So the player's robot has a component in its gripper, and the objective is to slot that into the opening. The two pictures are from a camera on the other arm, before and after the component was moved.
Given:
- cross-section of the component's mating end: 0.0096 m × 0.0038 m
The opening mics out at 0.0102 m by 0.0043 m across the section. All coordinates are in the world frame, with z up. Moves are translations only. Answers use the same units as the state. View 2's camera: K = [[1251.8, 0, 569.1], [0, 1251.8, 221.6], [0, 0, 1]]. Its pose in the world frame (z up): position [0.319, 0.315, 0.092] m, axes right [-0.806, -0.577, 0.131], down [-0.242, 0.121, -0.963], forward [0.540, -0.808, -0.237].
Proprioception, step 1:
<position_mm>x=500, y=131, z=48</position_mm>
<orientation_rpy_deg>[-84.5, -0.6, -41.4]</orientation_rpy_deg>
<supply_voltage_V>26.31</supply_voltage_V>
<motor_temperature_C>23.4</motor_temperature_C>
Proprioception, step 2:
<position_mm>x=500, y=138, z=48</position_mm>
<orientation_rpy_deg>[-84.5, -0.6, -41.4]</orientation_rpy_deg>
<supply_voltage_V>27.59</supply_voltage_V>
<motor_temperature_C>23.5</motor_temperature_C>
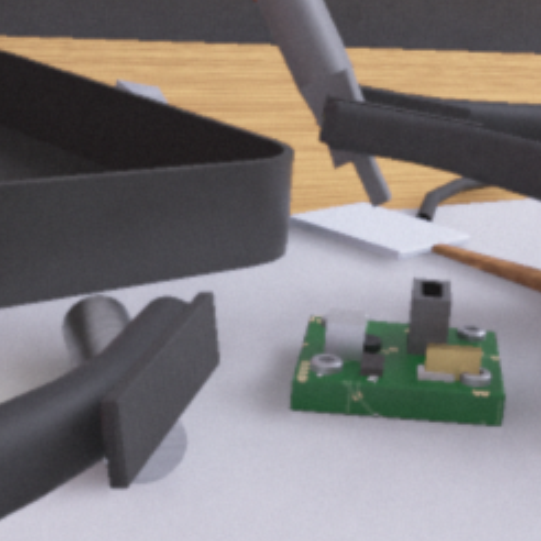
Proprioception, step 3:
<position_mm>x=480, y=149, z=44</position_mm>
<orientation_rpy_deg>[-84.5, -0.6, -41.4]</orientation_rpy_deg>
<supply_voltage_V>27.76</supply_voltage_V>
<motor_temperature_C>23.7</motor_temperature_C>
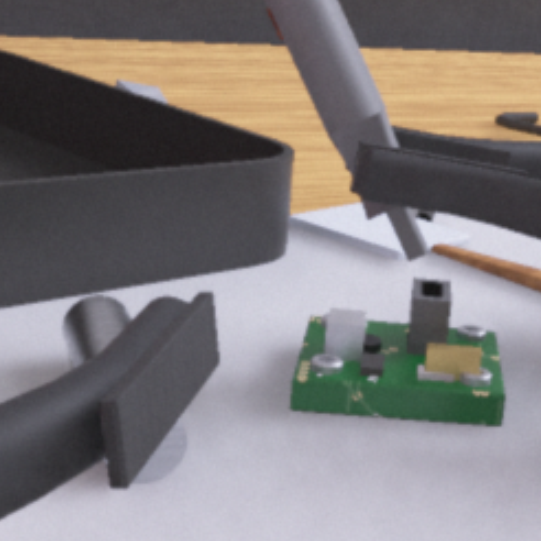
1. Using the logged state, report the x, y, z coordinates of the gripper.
x=480, y=149, z=44
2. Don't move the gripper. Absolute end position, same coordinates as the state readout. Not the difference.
x=480, y=149, z=44
